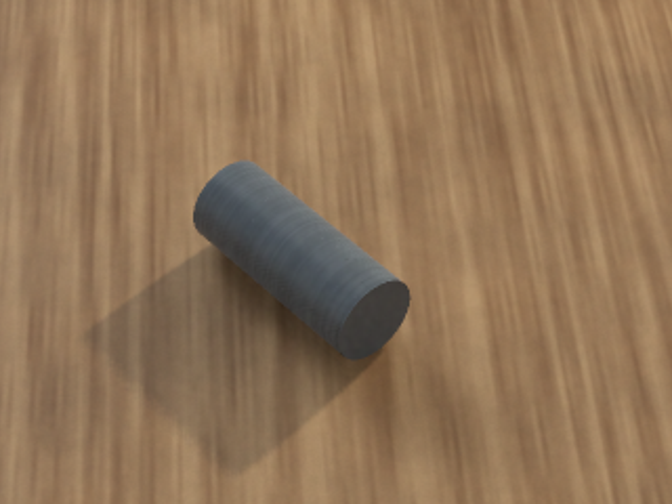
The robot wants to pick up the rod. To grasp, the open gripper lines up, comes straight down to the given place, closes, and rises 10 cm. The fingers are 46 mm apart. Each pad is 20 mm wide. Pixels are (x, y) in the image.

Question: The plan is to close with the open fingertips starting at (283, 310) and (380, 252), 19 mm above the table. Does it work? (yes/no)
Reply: yes
